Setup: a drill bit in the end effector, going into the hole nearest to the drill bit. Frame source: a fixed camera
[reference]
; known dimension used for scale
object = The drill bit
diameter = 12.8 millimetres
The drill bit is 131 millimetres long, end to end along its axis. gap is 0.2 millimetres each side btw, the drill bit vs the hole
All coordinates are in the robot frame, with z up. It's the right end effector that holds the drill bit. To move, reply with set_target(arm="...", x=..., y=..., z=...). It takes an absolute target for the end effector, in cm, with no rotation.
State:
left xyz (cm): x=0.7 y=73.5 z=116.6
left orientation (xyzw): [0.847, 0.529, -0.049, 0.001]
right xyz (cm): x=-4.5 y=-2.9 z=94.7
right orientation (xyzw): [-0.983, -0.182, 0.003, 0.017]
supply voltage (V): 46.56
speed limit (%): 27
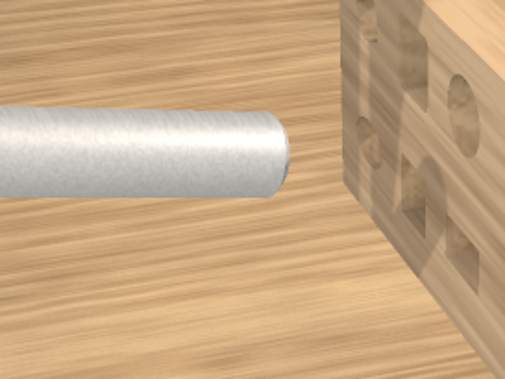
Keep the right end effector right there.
set_target(arm="right", x=-4.5, y=-2.9, z=94.7)
